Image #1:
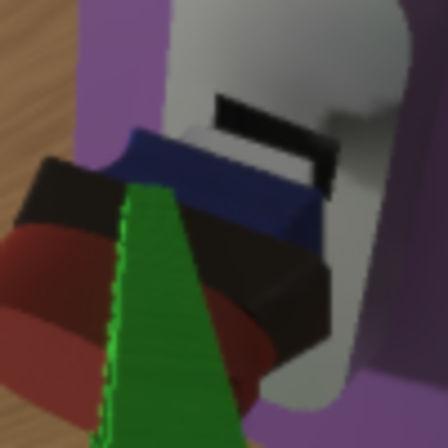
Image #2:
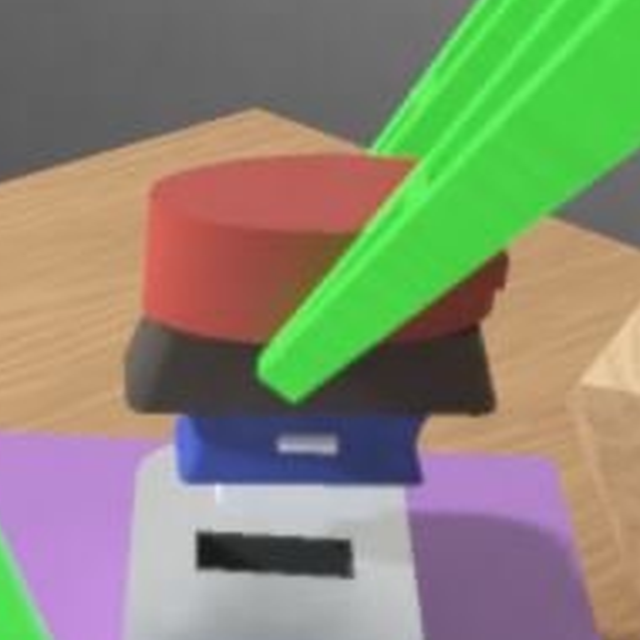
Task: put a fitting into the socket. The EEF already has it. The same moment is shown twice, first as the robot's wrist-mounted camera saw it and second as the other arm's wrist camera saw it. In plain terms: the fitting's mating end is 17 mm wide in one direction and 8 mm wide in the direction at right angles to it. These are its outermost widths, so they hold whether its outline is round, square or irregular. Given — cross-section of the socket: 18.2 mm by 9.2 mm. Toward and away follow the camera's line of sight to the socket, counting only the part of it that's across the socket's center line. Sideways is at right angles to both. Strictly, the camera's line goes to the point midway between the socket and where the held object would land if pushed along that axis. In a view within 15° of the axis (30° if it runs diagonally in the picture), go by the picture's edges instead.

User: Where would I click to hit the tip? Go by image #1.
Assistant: [254, 166]
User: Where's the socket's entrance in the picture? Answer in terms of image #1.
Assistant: [273, 146]
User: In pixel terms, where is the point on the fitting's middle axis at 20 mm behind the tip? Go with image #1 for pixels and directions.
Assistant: [165, 263]
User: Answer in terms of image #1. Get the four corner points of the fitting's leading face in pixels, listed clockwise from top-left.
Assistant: [197, 123], [311, 161], [312, 209], [201, 170]
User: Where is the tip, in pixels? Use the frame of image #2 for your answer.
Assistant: [290, 497]
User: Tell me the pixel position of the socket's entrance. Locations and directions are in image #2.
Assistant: [273, 554]
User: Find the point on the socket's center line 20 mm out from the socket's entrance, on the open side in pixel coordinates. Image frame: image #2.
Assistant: [289, 403]
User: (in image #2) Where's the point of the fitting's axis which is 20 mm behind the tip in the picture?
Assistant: [308, 354]
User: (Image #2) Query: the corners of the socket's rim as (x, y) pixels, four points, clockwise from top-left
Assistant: [196, 530], [351, 539], [355, 579], [194, 570]
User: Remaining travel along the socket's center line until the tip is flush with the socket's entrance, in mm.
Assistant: 7.1 mm
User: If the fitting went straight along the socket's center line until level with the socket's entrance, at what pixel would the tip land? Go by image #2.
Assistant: [285, 549]
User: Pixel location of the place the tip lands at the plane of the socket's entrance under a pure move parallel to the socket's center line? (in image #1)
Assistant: [283, 141]
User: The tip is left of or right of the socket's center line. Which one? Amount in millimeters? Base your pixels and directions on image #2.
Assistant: Right, 1.2 mm
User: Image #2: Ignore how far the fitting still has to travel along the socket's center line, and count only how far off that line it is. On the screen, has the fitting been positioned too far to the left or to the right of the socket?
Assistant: It has been positioned too far to the right.
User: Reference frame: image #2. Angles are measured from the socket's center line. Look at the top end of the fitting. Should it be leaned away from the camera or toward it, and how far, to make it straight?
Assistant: Away from the camera, 8 degrees
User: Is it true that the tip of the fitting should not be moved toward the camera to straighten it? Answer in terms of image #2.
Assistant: No
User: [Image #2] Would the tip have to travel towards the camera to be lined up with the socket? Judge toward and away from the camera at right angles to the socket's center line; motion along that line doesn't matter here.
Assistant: Yes
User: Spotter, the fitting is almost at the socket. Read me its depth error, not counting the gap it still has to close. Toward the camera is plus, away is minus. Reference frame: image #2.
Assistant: -1.5 mm
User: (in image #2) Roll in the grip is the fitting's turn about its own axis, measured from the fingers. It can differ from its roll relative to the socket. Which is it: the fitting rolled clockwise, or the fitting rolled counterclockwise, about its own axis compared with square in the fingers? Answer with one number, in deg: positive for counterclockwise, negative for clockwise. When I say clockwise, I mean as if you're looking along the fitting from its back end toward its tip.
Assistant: 10
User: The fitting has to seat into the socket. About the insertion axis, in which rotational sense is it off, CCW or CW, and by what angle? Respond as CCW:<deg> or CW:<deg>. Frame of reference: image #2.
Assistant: CCW:5
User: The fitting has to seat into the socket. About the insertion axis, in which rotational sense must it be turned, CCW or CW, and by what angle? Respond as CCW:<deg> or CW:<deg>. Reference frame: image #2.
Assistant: CW:5
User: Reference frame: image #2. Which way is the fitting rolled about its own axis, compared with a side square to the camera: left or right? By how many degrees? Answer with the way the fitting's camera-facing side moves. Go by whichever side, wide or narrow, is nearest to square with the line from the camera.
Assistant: Right, 9°
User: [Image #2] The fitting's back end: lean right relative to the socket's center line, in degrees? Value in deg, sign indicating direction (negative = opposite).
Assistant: 1
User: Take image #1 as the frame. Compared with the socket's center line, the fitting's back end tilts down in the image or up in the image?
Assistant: Down
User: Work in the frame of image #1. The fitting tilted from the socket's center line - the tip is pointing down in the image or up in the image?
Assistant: Up
